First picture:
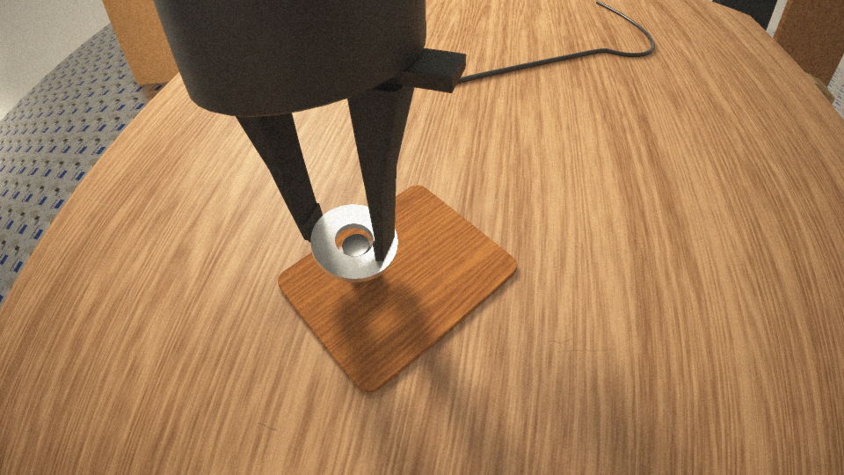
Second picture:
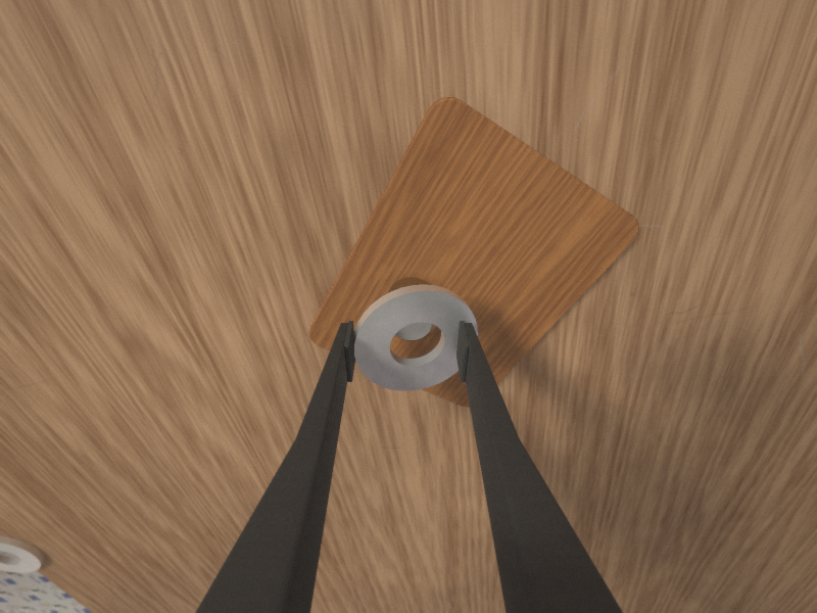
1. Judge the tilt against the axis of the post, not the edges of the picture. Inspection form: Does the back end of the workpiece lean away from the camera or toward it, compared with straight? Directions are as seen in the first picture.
The back end leans 7° toward the camera.
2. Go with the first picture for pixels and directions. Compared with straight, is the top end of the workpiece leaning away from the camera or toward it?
Toward
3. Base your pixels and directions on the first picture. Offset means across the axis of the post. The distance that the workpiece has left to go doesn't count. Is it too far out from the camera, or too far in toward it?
Too far in toward the camera, 2.7 mm.
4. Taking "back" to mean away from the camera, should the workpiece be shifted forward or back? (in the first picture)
back
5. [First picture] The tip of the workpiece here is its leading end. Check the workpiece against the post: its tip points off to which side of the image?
Left
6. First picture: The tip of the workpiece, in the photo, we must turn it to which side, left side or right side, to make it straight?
right
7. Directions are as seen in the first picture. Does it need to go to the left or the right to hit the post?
right
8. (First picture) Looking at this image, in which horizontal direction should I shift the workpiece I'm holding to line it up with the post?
To the right.
